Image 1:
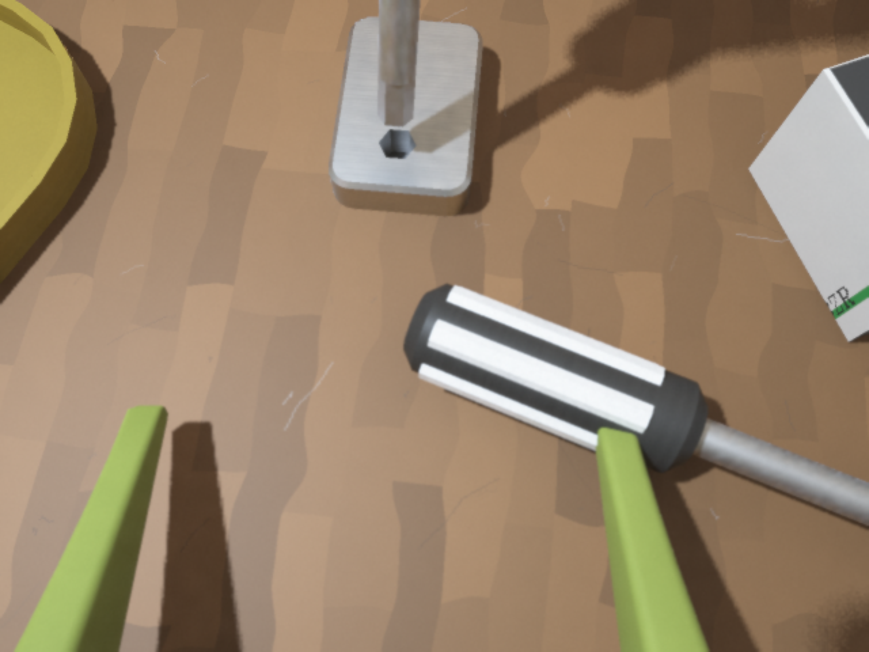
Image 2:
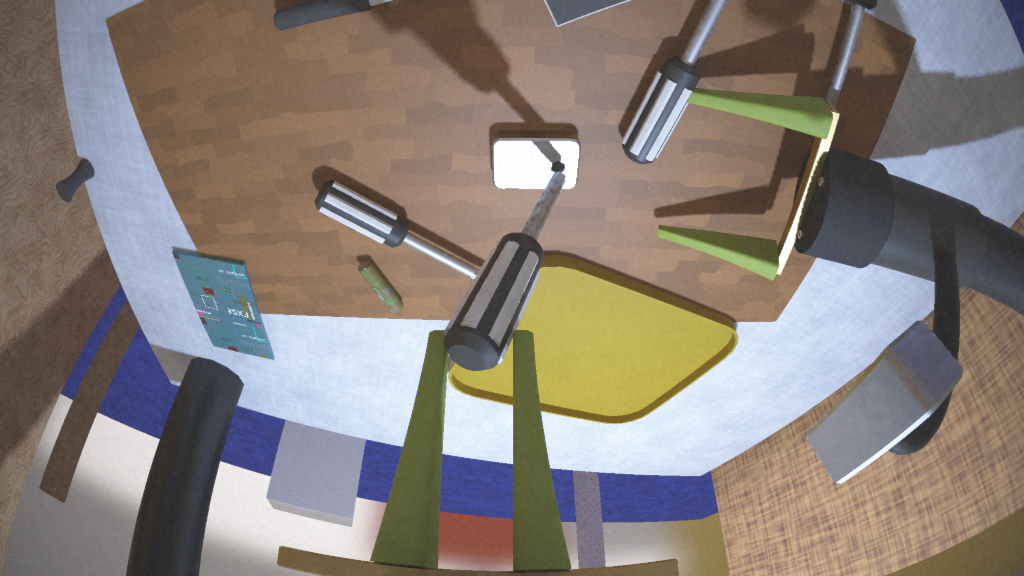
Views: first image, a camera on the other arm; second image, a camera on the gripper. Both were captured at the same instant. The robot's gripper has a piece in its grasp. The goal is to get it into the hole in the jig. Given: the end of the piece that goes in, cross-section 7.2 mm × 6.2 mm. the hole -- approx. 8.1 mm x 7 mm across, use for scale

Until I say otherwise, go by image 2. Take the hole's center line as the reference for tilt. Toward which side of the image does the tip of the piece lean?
Right
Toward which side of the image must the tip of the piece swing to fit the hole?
Left
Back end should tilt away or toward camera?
away
